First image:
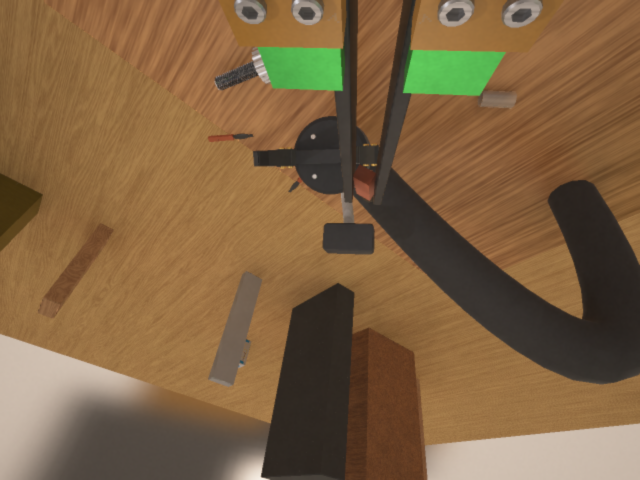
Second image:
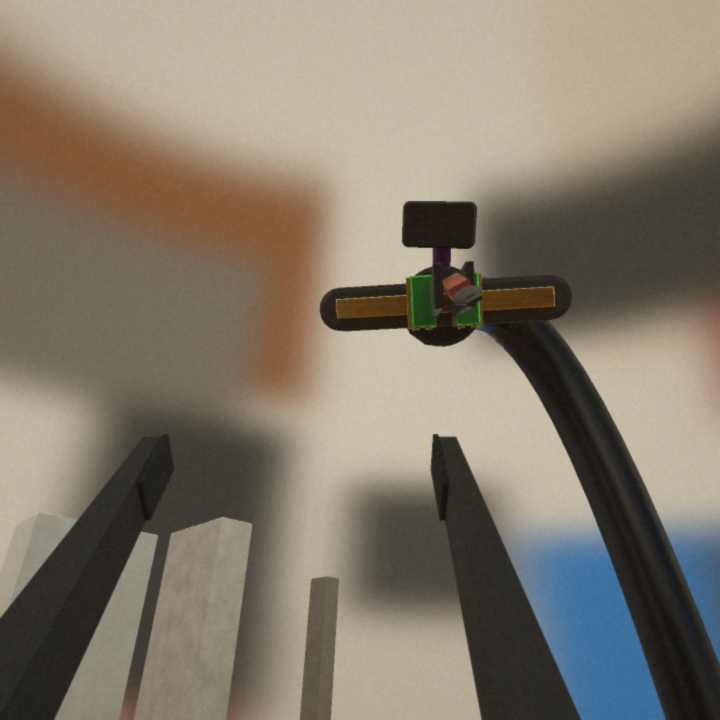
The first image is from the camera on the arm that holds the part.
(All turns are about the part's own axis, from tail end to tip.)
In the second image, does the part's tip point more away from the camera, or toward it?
Toward
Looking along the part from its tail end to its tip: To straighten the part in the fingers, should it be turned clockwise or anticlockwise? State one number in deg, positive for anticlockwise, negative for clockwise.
26
